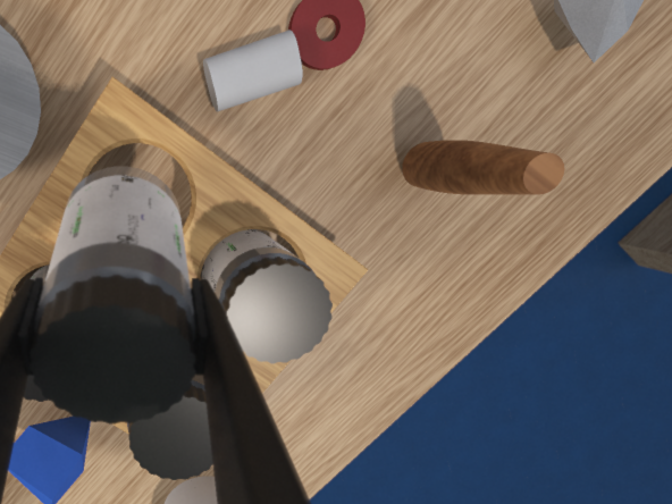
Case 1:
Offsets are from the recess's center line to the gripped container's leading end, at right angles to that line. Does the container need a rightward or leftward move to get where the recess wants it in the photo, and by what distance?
Rightward, 5.3 mm

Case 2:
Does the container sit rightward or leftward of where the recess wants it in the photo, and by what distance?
Leftward, 5.3 mm

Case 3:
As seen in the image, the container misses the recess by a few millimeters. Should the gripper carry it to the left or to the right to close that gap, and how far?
To the right, 5.3 mm

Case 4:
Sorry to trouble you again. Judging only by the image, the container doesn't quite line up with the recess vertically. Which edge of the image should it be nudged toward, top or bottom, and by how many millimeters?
Top, 2.4 mm

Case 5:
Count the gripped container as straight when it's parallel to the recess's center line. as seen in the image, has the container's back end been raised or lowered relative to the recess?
it's been lowered.

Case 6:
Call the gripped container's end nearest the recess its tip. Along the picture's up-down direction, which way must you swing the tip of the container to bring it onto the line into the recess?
Downward

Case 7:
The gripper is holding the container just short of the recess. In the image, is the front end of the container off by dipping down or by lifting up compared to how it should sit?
up
